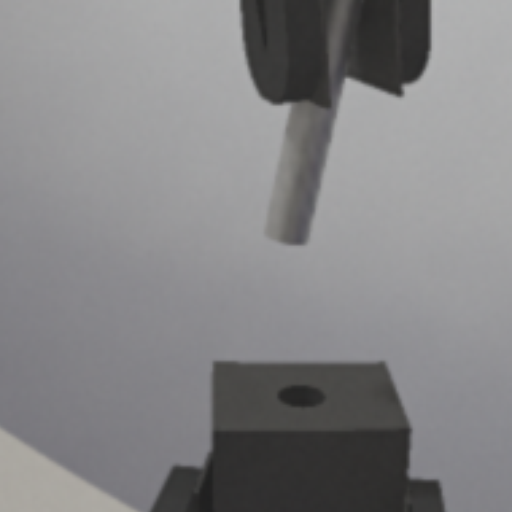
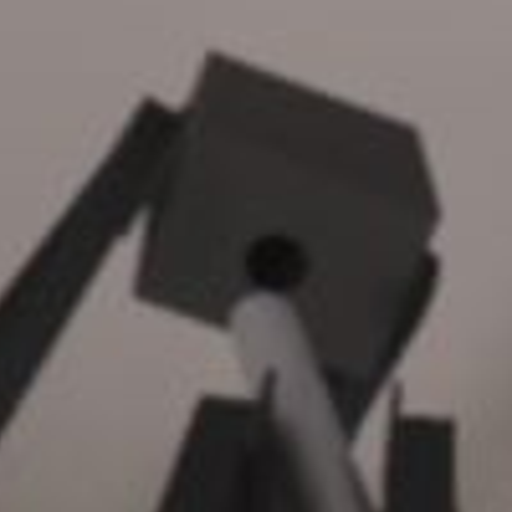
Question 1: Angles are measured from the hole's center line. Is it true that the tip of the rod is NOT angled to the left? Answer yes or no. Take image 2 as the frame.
no
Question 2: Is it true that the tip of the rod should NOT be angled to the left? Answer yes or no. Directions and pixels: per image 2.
yes
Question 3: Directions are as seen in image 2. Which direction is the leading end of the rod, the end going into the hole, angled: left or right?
left
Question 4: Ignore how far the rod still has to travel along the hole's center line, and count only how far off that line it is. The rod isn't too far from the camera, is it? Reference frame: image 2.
No, it isn't.
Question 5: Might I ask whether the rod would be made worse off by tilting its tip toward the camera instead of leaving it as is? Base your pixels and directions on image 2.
Yes
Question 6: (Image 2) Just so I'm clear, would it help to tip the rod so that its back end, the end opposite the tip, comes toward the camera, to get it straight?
Yes
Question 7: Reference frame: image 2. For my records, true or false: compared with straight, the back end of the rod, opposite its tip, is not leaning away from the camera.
False
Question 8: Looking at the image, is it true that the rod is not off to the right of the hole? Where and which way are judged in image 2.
Yes
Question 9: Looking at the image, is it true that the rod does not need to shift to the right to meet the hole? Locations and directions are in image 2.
No
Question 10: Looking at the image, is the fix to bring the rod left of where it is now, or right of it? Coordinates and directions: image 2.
The fix is to bring it right.
